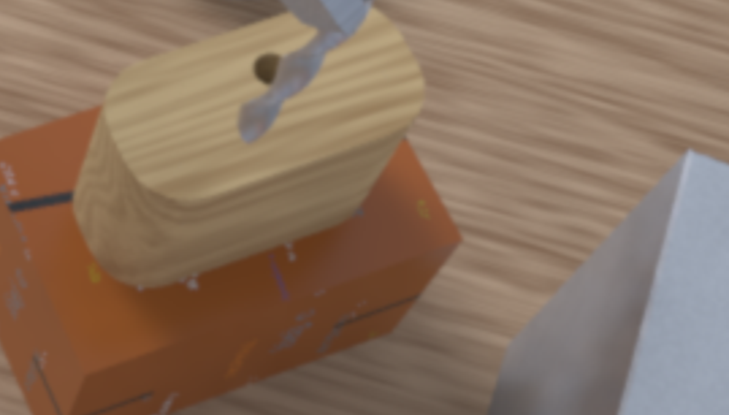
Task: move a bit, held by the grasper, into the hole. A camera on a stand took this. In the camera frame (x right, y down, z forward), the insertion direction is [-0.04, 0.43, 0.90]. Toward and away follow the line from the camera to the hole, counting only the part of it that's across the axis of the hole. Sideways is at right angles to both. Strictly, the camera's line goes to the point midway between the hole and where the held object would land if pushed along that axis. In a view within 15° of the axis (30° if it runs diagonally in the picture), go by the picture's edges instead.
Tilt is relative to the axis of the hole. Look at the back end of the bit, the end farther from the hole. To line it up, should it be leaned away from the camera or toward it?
Toward it

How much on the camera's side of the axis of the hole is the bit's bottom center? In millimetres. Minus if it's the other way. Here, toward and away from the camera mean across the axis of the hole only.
25.7

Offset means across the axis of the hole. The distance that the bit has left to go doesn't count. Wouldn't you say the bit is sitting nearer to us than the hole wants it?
Yes

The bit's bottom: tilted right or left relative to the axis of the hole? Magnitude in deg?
Left, 10°

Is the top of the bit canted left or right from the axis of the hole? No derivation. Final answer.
Right

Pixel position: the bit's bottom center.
(245, 128)

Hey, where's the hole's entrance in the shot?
(272, 69)

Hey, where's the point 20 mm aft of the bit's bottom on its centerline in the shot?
(315, 48)

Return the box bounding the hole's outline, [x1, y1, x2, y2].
[253, 53, 290, 86]

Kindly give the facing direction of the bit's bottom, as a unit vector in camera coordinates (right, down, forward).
[-0.26, 0.46, 0.85]

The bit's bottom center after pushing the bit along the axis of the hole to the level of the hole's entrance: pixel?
(206, 209)
